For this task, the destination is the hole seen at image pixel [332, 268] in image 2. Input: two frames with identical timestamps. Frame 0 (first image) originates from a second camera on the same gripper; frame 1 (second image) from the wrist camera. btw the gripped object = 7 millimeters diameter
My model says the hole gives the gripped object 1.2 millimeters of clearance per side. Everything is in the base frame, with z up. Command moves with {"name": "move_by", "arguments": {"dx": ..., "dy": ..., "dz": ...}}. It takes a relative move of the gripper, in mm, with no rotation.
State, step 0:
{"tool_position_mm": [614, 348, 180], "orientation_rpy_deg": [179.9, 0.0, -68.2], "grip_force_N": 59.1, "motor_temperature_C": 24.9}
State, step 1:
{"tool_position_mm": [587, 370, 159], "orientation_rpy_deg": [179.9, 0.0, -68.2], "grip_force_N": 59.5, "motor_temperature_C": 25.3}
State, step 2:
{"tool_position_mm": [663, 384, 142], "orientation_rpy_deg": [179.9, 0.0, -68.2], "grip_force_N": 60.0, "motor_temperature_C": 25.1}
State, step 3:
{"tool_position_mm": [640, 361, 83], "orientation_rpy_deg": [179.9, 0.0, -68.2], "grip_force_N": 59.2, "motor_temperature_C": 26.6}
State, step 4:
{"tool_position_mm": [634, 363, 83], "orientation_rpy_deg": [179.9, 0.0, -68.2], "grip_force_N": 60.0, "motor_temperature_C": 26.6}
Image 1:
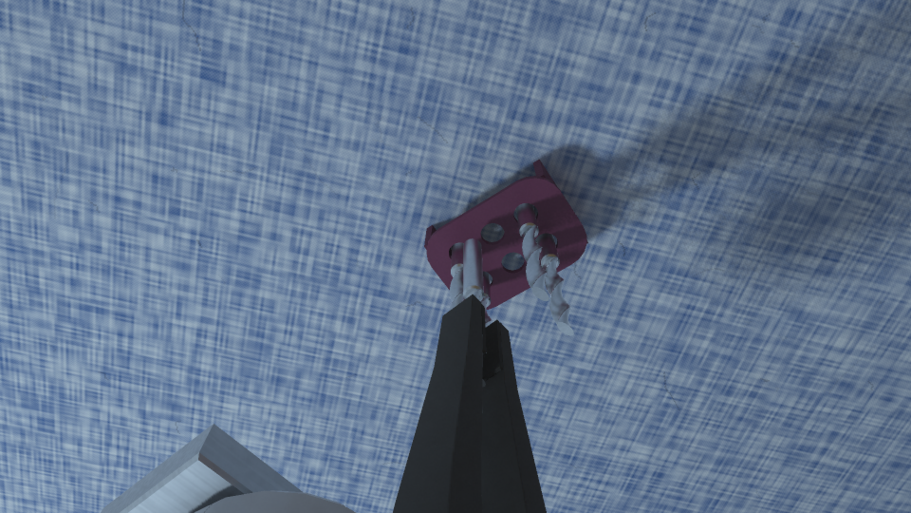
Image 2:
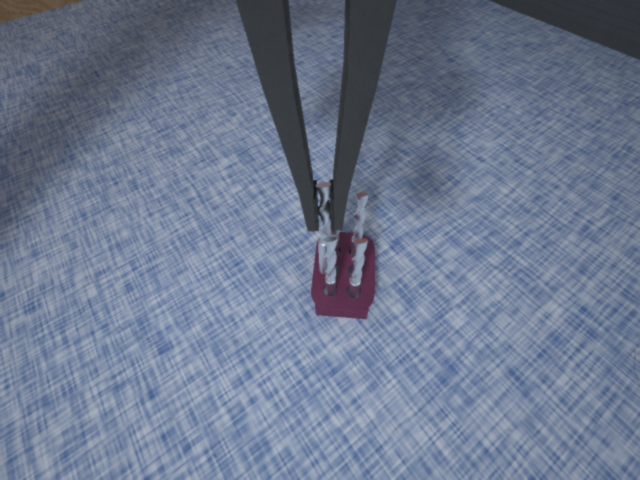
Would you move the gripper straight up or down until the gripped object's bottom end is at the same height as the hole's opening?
{"name": "move_by", "arguments": {"dx": 0, "dy": 0, "dz": -10}}
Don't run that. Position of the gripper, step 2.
[663, 384, 142]
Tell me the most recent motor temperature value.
26.6 C
